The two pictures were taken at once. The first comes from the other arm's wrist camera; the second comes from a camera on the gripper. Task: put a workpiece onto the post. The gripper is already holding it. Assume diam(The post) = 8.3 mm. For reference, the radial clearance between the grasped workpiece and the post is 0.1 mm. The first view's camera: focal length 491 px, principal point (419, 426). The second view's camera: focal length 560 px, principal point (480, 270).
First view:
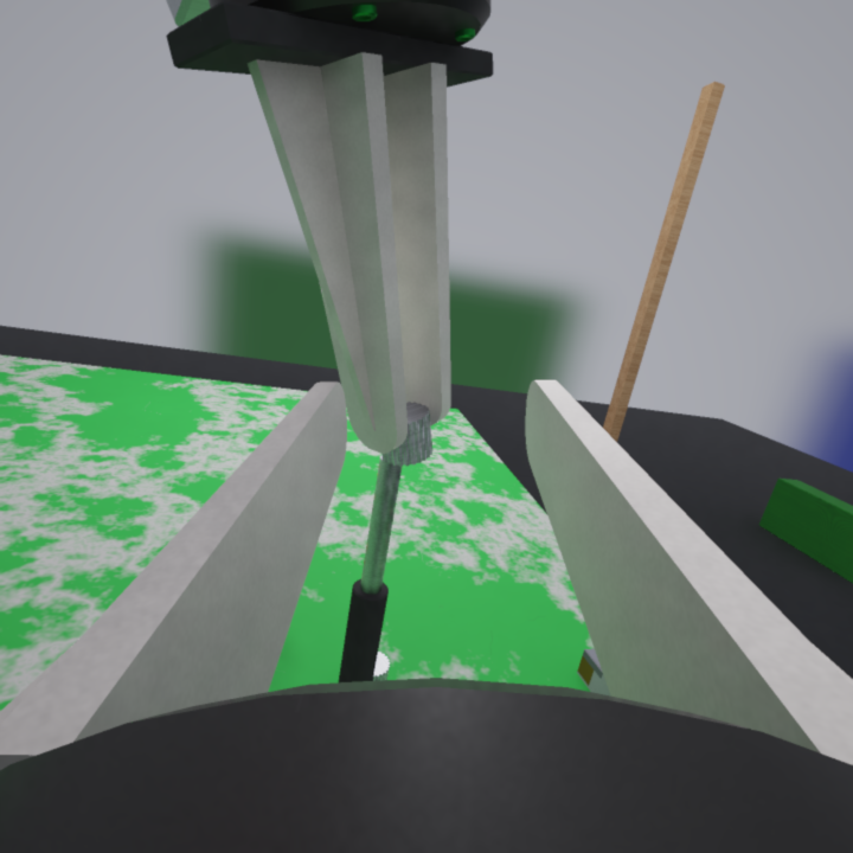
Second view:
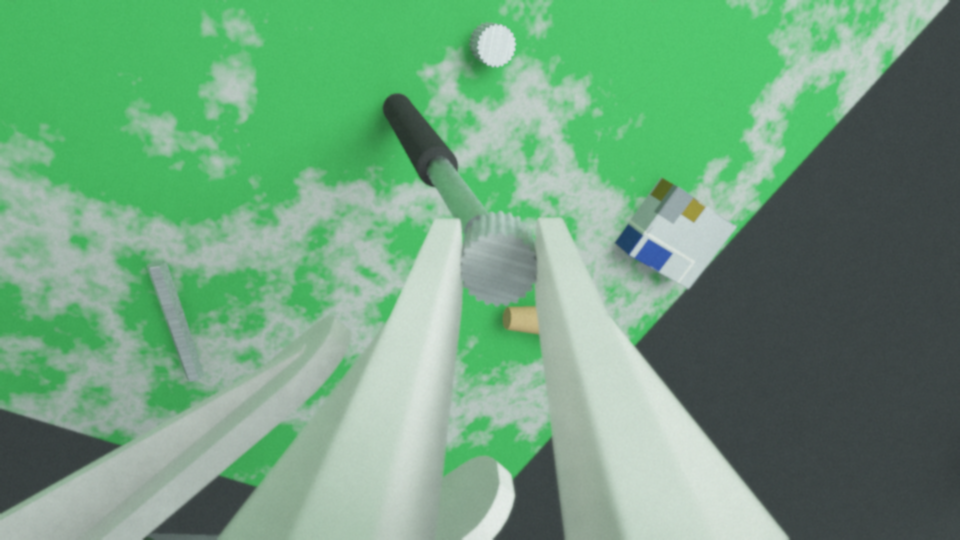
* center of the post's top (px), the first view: (391, 458)
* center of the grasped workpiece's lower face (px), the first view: (407, 452)
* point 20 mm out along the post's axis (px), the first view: (400, 404)
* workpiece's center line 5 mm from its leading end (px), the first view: (406, 440)
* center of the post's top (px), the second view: (480, 230)
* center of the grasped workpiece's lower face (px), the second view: (498, 245)
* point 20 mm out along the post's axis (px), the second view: (504, 265)
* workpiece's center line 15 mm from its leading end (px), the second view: (498, 269)
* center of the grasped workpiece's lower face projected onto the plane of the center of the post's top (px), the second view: (495, 241)
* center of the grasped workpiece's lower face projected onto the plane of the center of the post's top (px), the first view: (406, 460)
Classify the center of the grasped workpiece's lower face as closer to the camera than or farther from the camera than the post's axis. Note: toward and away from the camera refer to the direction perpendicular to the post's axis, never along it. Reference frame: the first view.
farther
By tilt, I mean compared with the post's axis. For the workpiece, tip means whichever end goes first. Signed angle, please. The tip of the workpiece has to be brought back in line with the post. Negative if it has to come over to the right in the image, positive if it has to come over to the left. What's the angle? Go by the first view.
14°
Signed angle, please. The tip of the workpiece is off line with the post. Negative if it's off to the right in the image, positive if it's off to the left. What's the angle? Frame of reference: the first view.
-14°
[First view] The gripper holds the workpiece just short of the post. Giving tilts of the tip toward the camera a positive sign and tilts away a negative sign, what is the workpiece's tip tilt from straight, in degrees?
-10°
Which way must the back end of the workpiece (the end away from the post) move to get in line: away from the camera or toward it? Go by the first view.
Away from the camera
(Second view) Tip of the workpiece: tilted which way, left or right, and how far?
17° to the right
